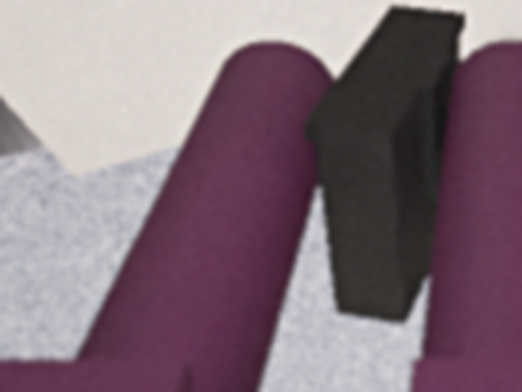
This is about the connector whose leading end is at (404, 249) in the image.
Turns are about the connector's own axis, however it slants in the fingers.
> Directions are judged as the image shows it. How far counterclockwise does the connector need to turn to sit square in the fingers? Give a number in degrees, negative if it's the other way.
13

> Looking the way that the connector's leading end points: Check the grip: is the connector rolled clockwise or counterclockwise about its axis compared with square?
clockwise
